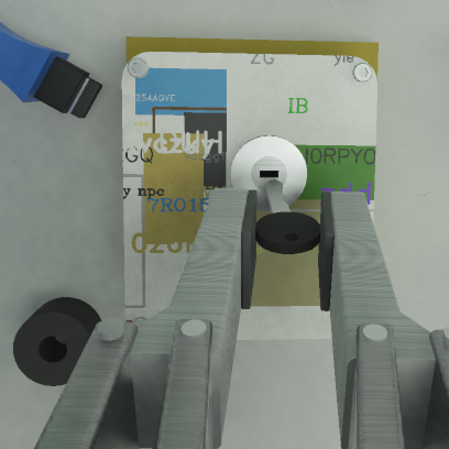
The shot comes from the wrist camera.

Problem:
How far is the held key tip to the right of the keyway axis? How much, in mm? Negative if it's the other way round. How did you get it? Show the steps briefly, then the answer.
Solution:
Tip at [273, 182], keyway at [269, 174]
Gap along the axis ≈ 1.2 mm
Pushed straight in, it lands at [273, 181]
Its miss has a component of 3.9 px to the right
Scale that way ≈ 2.96 px/mm
Offset = 3.9 / 2.96 = 1.3 mm
Answer: 1.3

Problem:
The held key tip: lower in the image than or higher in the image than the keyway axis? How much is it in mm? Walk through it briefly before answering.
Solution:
Tip at [273, 182], keyway at [269, 174]
Gap along the axis ≈ 1.2 mm
Pushed straight in, it lands at [273, 181]
Its miss has a component of 8.0 px toward the bottom of the picture
Scale that way ≈ 2.92 px/mm
Offset = 8.0 / 2.92 = 2.7 mm
Answer: 2.7 mm lower

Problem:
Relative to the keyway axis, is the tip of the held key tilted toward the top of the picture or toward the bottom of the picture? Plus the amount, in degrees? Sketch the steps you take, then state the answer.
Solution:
Tip at [273, 182]
30 mm back along its center line: [286, 226]
If it were straight, that would be at [274, 199]
The difference has a component of 27.8 px toward the bottom of the picture
At about 3.4 px/mm, that's 27.8 / 3.4 = 8.2 mm
Its tail end leans asin(8.2 / 30) = 16° that way, so its tip points toward the top of the picture
Answer: 16 degrees up

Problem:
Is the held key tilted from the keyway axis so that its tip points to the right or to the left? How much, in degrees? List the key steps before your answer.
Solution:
Tip at [273, 182]
30 mm back along its center line: [286, 226]
If it were straight, that would be at [274, 199]
The difference has a component of 11.7 px to the right
At about 3.47 px/mm, that's 11.7 / 3.47 = 3.4 mm
Its tail end leans asin(3.4 / 30) = 7° that way, so its tip points to the left
Answer: 7 degrees left

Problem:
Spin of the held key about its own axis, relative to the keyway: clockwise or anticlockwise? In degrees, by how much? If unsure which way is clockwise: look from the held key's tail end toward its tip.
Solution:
1 degree anticlockwise
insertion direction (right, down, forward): [-0.07, -0.11, 0.99]
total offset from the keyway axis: 3.0 mm
